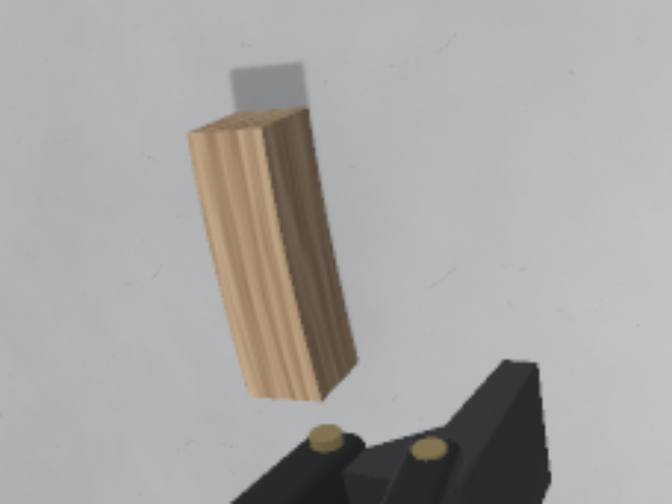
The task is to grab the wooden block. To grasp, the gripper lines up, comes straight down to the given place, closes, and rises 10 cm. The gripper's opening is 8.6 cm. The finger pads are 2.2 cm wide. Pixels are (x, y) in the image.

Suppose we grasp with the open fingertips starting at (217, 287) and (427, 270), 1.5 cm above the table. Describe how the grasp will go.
It's held firmly, and lifts cleanly.
